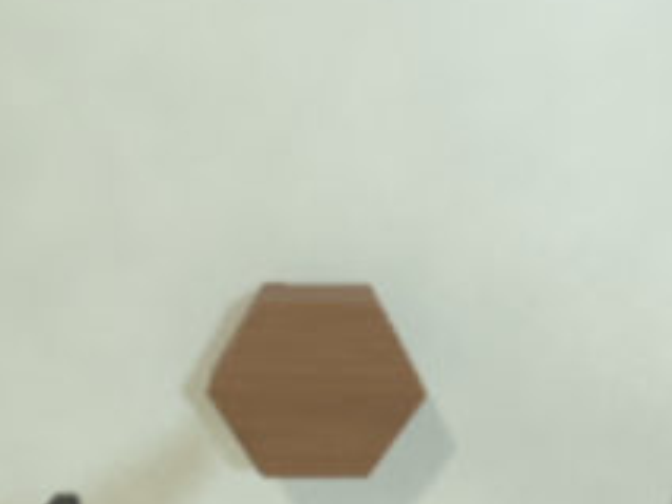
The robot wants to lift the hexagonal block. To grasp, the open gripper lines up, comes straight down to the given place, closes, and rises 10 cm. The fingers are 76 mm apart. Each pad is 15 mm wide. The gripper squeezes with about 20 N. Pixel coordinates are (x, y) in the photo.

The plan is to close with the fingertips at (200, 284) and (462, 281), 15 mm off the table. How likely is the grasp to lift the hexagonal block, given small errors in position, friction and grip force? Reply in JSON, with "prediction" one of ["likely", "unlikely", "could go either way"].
{"prediction": "could go either way"}
